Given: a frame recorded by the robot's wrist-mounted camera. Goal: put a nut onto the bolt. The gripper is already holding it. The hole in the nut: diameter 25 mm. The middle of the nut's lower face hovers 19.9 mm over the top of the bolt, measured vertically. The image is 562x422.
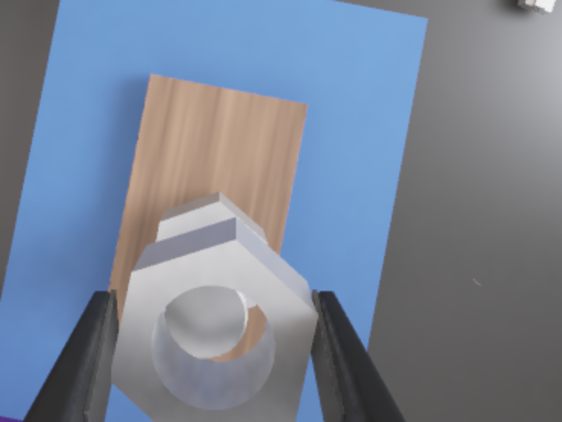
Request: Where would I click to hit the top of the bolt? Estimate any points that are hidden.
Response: [204, 316]
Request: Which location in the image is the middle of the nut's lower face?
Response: [216, 308]
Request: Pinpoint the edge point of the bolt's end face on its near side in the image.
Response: [206, 276]
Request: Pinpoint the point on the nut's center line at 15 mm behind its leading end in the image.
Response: [213, 336]
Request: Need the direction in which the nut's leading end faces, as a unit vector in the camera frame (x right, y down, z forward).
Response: [0.04, 0.01, 1.00]
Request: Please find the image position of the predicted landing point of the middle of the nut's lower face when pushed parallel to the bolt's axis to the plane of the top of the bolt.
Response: [216, 281]
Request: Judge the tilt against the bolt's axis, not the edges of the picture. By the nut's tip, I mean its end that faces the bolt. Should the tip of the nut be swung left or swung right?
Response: It should be swung left.
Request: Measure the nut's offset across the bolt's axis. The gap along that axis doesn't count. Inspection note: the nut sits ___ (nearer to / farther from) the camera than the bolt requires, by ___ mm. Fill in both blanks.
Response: Nearer to, 9.6 mm
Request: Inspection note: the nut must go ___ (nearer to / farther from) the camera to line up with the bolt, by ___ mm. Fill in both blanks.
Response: Farther from, 9.6 mm
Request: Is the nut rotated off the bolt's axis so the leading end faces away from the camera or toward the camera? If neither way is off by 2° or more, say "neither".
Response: neither
